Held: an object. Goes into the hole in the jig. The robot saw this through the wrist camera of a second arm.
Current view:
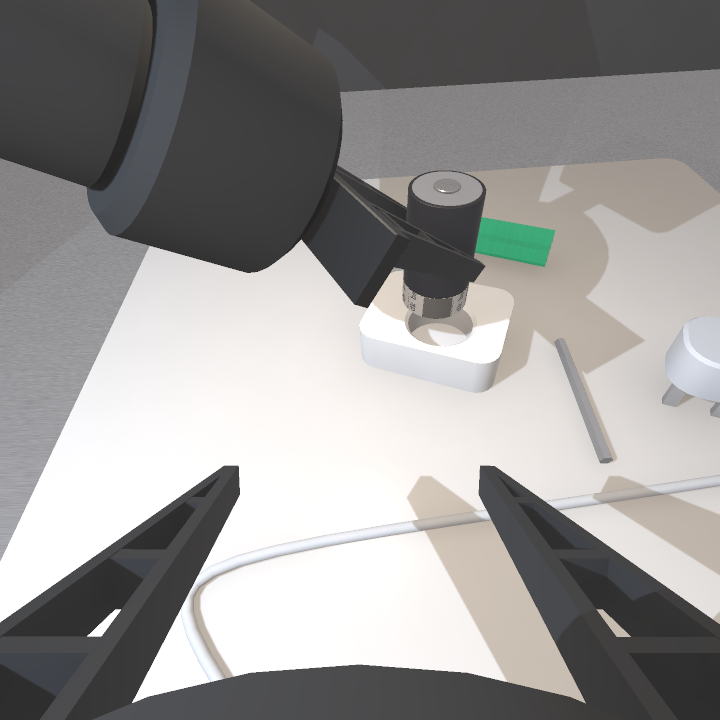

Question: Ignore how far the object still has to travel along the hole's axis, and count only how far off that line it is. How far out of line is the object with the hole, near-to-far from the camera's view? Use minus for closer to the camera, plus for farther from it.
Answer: -3 mm
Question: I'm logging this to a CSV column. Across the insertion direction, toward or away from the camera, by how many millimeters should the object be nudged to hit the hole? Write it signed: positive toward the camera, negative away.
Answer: -3
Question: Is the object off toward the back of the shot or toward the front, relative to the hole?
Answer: Toward the front
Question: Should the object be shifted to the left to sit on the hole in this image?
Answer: No
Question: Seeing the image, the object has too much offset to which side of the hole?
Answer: The left
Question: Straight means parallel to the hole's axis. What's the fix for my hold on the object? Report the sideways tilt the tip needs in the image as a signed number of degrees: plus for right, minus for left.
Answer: 2°
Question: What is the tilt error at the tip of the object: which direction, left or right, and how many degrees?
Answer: Left, 2°
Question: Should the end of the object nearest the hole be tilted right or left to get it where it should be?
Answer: right
